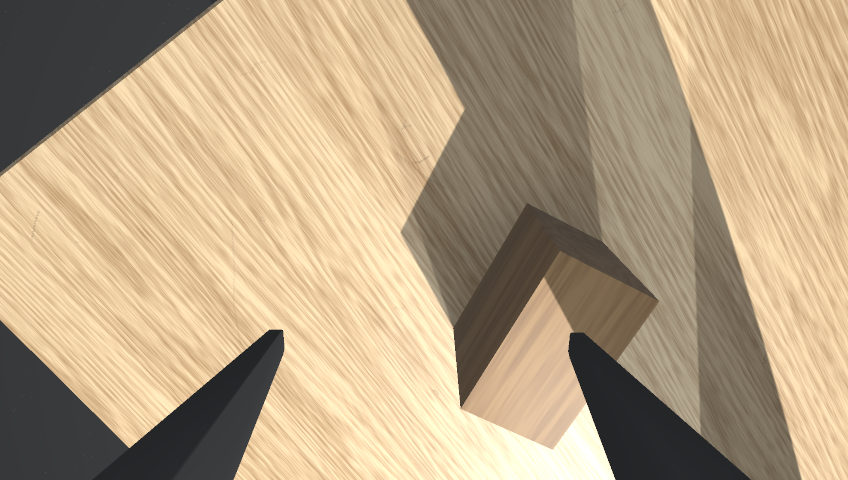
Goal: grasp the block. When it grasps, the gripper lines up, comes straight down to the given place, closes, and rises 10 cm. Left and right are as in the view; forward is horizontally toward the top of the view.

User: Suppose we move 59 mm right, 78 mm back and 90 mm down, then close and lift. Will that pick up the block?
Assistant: No.

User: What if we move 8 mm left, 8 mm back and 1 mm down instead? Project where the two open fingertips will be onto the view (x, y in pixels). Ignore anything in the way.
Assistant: (255, 364) and (532, 367)

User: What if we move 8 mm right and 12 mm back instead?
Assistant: (319, 380) and (596, 383)

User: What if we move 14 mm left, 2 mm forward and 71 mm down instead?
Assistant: (294, 239) and (483, 241)
